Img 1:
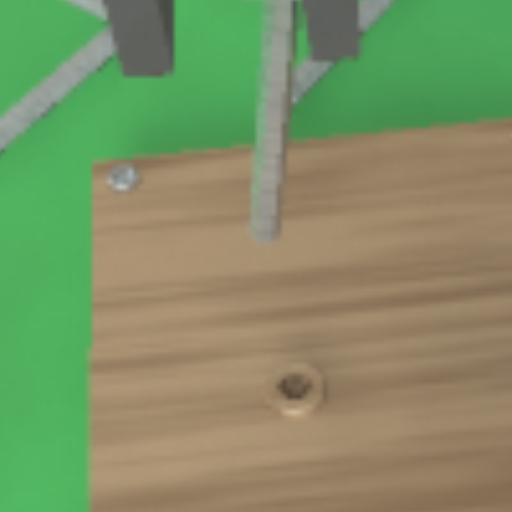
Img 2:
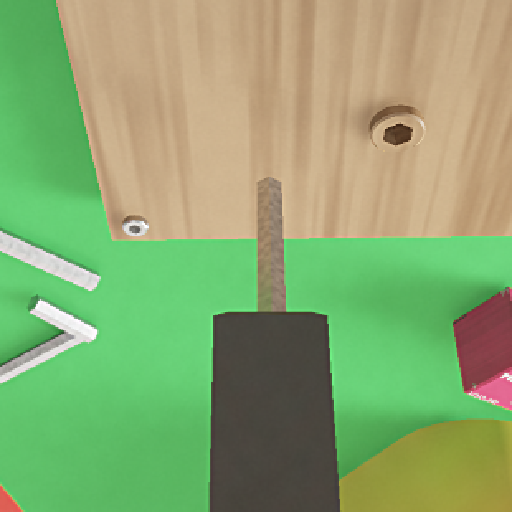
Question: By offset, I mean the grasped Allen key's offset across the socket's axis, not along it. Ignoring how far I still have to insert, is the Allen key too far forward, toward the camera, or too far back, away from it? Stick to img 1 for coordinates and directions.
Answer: It's too far back.
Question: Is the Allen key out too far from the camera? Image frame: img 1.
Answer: Yes
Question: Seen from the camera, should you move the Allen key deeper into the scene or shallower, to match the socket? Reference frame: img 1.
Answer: Shallower
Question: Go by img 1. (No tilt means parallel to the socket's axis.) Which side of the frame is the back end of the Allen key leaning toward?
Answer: Right
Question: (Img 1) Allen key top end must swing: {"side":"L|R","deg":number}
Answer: {"side":"L","deg":11}
